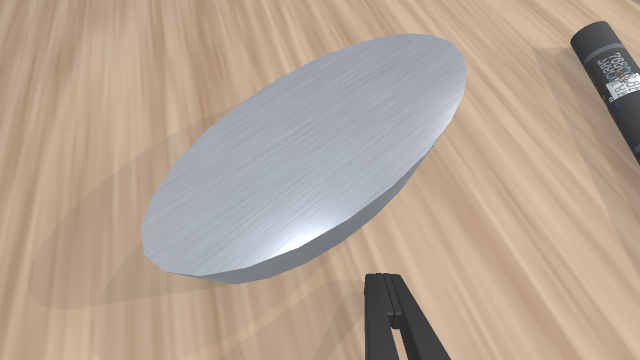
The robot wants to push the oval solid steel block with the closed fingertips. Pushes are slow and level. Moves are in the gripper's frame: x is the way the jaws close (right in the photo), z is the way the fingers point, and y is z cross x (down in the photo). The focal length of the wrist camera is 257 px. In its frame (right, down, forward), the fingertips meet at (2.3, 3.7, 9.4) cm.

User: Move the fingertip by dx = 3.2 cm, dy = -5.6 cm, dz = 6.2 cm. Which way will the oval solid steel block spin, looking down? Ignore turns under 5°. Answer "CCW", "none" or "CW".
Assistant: CCW

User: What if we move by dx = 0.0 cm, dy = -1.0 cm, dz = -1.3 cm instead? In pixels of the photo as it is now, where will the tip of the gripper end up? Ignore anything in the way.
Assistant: (393, 285)

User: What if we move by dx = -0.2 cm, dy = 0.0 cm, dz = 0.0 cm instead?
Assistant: (374, 279)
